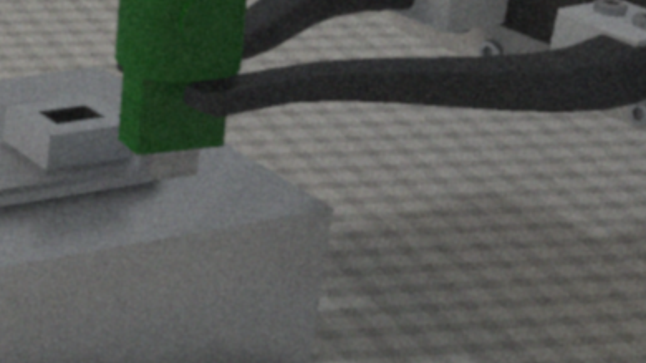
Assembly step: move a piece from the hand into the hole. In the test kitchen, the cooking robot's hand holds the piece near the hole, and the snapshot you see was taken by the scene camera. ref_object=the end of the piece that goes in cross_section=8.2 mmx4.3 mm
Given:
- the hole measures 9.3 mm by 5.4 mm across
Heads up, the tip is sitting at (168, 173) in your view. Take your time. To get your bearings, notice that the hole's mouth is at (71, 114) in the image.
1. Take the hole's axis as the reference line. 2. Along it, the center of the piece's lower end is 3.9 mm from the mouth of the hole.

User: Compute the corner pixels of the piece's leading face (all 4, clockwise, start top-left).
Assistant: (140, 170), (184, 166), (195, 175), (151, 180)

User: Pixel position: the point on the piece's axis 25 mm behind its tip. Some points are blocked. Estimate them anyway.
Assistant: (180, 25)

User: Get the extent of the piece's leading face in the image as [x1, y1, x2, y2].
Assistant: [140, 166, 195, 180]

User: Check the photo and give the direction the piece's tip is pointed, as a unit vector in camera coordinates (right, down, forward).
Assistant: [-0.02, 0.93, 0.35]

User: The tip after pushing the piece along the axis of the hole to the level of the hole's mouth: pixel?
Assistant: (165, 195)

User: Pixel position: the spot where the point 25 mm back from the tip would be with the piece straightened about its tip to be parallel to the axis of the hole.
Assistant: (186, 25)

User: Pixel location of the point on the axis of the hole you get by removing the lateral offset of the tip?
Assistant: (73, 93)

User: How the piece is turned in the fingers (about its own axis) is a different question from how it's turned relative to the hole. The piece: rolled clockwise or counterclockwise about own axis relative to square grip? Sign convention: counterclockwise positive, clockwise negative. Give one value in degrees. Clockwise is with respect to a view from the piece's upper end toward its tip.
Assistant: -17

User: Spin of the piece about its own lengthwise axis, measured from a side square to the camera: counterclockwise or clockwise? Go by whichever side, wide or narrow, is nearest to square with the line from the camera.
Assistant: Counterclockwise

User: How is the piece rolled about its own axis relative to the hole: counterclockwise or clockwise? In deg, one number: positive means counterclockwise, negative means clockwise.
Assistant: -10

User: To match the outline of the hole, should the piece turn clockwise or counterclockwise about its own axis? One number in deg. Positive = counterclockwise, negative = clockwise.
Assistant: 10

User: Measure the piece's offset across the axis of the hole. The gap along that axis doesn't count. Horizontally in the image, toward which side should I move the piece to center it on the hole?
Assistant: The left.

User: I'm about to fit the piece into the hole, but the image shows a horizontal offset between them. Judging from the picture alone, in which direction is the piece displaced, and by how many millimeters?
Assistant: Right, 17.0 mm.

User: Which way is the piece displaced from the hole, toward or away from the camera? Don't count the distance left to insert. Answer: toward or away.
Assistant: toward

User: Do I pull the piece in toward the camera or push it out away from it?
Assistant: Push it out away from the camera, 30.9 mm.

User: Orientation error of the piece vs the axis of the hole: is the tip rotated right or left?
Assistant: Right

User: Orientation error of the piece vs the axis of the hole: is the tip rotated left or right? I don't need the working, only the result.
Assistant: Right
